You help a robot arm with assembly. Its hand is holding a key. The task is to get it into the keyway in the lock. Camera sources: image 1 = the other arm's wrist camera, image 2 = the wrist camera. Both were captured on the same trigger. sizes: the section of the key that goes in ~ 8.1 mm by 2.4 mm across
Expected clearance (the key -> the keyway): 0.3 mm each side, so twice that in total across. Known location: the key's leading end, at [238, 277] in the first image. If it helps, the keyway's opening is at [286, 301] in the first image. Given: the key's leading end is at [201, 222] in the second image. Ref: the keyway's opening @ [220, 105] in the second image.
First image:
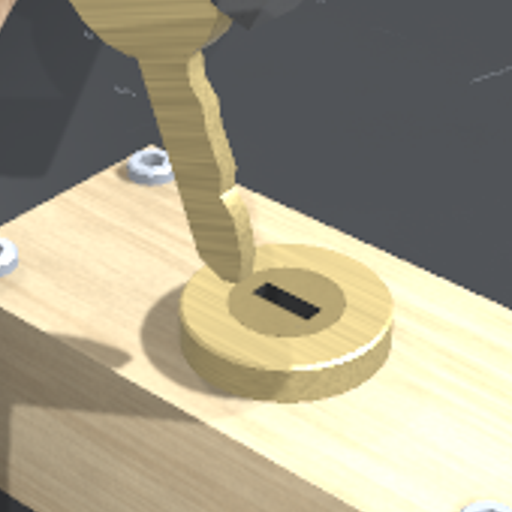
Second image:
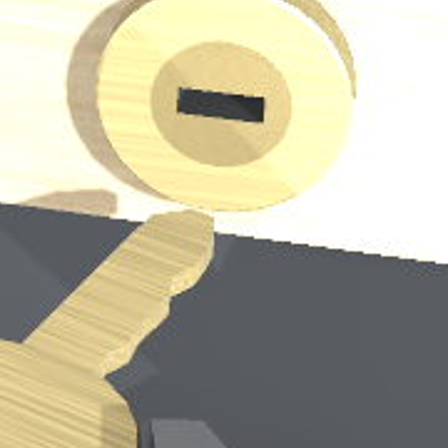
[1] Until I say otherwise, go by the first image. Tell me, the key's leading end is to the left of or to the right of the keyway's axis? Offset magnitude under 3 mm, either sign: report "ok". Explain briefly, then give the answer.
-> Tip at [238, 277], keyway at [286, 301]
Gap along the axis ≈ 8.1 mm
Pushed straight in, it lands at [237, 335]
Its miss has a component of 48.4 px to the left
Scale that way ≈ 8.56 px/mm
Offset = 48.4 / 8.56 = 5.7 mm
=> Left
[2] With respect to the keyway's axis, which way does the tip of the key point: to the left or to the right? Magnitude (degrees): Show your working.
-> Tip at [238, 277]
30 mm back along its center line: [162, 27]
If it were straight, that would be at [238, 37]
The difference has a component of 78.5 px to the left
At about 9.64 px/mm, that's 78.5 / 9.64 = 8.1 mm
Its rear end leans asin(8.1 / 30) = 16° that way, so its tip points to the right
=> Right, 16°
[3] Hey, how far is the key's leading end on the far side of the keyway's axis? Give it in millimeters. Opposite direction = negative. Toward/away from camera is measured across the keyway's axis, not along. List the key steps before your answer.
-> The first image: tip at [238, 277], keyway at [286, 301]
The second image: tip at [201, 222], keyway at [220, 105]
Let g be the gap along the axis, d the offset away from the first image's camera, and s the offset to the right in the first image
s ≈ -5.7 mm
In the first image it looks 2.5 mm out along the axis: 0.81 g + 0.59 d + 0.01 s = 2.5
In the second image it looks 11.5 mm out along the axis: 0.5 g - 0.56 d - 0.66 s = 11.5
Solving: g = 8.0 mm, d = -6.7 mm
=> -6.7
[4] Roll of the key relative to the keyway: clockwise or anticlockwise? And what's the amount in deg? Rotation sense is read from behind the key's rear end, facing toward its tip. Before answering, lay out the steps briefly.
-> Across its tip, its midline runs from [231, 282] to [244, 272]
Matched to the keyway, that would run from [231, 282] to [244, 272]
So it's rolled about 0°
=> 0°
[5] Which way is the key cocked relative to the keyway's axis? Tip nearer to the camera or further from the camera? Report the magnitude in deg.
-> Nearer, 11°
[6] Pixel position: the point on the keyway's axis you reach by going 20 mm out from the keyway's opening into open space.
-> [289, 156]
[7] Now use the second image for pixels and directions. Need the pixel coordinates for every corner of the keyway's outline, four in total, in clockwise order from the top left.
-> [178, 87], [265, 97], [263, 123], [176, 112]
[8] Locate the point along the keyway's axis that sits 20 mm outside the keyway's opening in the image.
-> [189, 212]
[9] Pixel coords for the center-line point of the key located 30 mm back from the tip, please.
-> [40, 390]
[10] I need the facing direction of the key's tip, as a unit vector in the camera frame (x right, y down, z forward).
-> [0.55, -0.50, 0.66]
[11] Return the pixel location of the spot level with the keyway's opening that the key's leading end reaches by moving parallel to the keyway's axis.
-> [213, 180]
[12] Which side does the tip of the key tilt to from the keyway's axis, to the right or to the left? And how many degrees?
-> Right, 19°
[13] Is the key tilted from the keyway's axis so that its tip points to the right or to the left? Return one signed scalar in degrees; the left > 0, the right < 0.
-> -19
